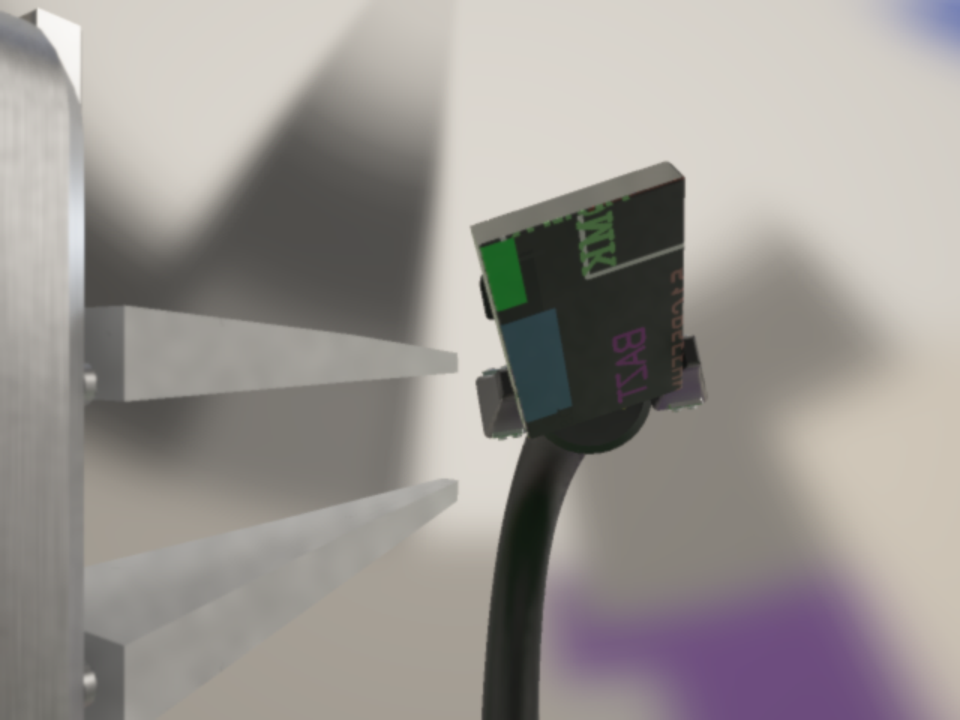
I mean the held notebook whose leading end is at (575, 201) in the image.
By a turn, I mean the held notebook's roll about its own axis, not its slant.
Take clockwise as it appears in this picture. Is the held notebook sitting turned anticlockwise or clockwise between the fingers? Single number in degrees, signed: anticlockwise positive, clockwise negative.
11

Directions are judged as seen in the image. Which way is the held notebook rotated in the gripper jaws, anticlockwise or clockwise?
Anticlockwise
